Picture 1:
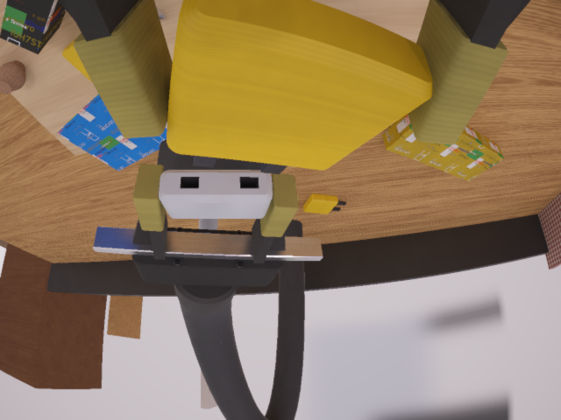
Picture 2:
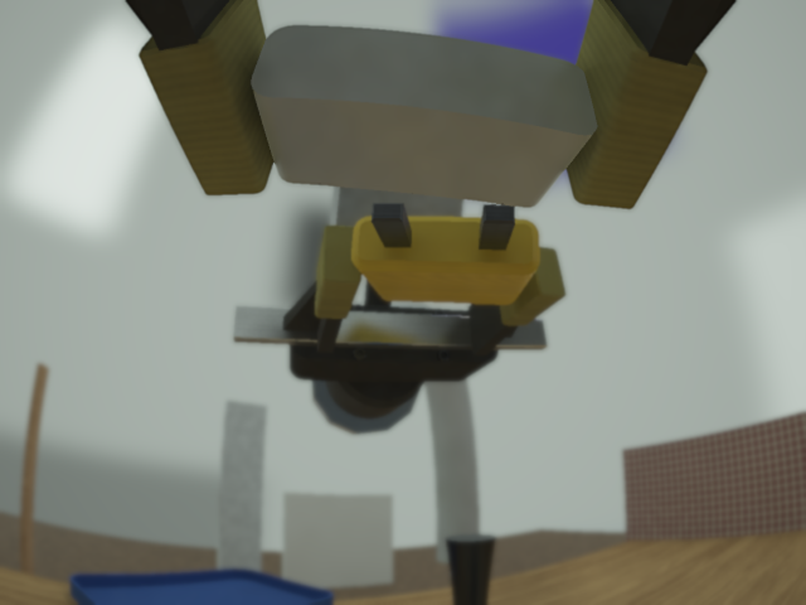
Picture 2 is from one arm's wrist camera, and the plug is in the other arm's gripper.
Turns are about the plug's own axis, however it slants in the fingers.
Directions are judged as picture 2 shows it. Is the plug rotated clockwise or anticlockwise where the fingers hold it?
clockwise
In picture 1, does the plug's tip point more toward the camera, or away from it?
away
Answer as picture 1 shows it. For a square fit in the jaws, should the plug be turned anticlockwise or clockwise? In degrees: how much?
3° clockwise
